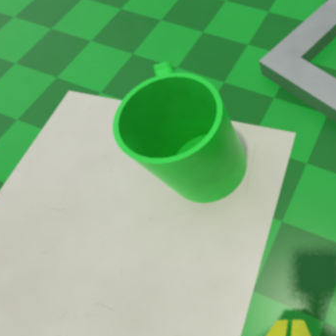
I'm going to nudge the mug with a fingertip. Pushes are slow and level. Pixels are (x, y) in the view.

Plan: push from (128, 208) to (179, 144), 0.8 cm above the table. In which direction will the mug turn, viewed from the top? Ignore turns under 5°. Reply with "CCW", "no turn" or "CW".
CW
